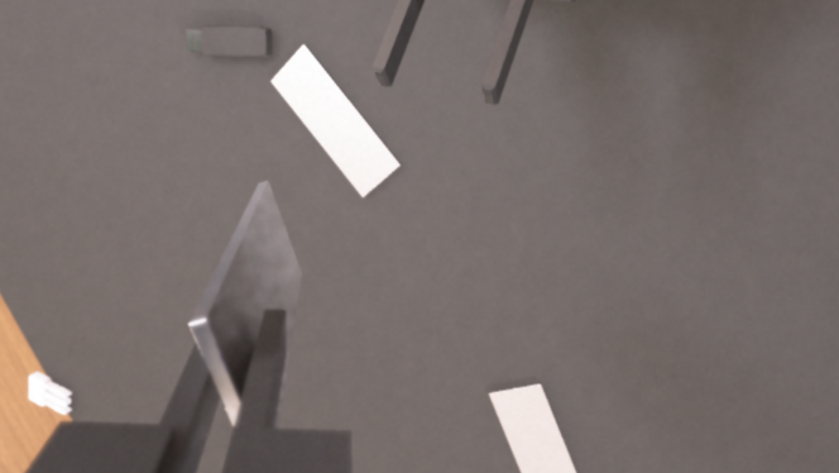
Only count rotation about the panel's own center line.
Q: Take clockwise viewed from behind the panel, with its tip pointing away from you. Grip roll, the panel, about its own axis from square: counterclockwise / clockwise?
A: counterclockwise
